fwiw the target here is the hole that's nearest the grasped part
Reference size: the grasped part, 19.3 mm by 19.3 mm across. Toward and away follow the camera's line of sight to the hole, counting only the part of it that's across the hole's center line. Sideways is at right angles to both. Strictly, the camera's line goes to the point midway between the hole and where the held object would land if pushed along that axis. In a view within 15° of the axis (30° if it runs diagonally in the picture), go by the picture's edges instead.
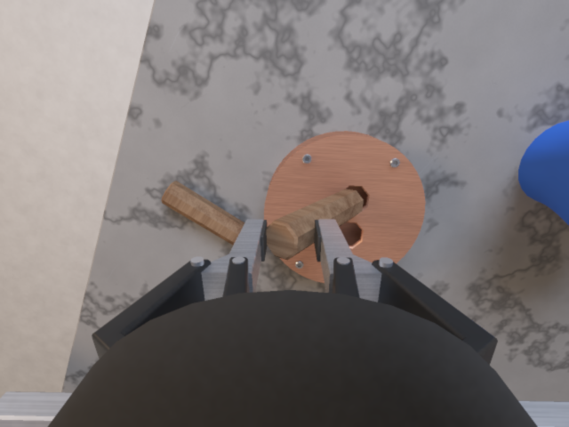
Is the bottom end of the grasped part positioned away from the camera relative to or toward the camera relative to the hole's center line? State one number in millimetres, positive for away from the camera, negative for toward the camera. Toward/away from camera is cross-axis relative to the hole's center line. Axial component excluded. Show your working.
Tip at [350, 202], hole at [353, 200]
Gap along the axis ≈ 6.6 mm
Pushed straight in, it lands at [348, 199]
Its miss has a component of 2.9 px toward the camera
Scale that way ≈ 1.29 px/mm
Offset = 2.9 / 1.29 = 2.2 mm
Answer: -2.2
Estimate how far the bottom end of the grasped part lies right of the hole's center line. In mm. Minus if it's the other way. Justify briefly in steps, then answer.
Tip at [350, 202], hole at [353, 200]
Gap along the axis ≈ 6.6 mm
Pushed straight in, it lands at [348, 199]
Its miss has a component of 4.1 px left
Scale that way ≈ 1.42 px/mm
Offset = 4.1 / 1.42 = 2.9 mm
Answer: -2.9
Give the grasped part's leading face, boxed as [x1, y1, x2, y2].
[338, 190, 362, 214]
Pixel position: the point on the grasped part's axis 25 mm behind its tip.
[334, 211]
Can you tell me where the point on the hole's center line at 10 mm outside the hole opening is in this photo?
[356, 204]
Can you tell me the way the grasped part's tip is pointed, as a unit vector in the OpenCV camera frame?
[0.58, -0.27, 0.77]
